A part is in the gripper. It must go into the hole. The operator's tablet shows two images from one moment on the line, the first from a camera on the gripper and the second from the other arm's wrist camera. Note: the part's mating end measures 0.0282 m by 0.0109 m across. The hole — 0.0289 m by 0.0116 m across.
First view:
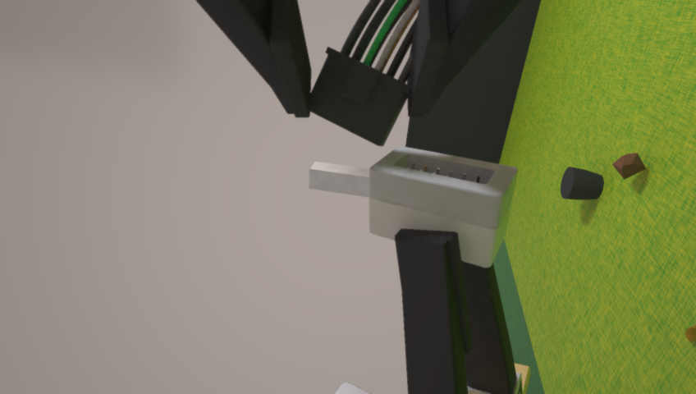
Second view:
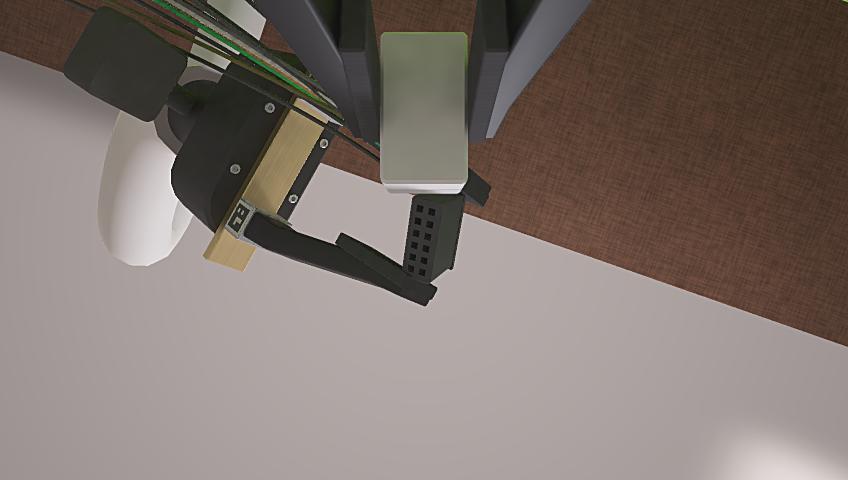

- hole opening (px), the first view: (443, 167)
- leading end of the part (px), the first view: (344, 127)
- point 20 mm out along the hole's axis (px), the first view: (450, 103)
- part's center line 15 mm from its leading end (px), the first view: (364, 86)
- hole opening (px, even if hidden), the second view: (423, 128)
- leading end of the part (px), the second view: (421, 241)
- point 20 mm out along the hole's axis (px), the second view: (423, 142)
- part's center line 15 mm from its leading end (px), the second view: (439, 230)
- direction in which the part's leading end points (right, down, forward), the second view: [-0.42, 0.25, -0.87]
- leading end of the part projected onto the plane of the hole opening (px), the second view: (420, 240)
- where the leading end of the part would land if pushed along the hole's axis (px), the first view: (344, 149)
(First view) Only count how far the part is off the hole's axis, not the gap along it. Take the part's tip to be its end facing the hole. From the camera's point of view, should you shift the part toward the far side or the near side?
The near side
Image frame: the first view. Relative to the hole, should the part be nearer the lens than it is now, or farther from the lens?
Nearer
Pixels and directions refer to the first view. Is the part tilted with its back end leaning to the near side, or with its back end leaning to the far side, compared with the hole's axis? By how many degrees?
far side, 18 deg
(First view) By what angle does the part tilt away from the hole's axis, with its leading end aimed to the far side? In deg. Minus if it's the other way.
-18
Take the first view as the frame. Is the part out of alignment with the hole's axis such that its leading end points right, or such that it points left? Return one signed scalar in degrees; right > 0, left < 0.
-25
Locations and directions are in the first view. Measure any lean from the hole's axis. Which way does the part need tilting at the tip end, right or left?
Right
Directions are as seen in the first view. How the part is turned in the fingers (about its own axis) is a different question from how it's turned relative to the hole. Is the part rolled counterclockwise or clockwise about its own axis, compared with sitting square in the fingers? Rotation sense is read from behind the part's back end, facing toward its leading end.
clockwise
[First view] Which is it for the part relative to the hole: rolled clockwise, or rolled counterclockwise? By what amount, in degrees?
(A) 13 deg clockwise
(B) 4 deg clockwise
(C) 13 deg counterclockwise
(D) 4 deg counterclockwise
C
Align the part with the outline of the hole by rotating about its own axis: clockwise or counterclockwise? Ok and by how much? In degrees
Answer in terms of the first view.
clockwise, 13 deg
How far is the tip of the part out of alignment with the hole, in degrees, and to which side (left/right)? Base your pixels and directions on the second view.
25 degrees, left
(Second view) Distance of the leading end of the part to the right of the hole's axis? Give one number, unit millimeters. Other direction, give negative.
-1.0
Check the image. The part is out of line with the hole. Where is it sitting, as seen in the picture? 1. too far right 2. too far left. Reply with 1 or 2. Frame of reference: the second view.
2
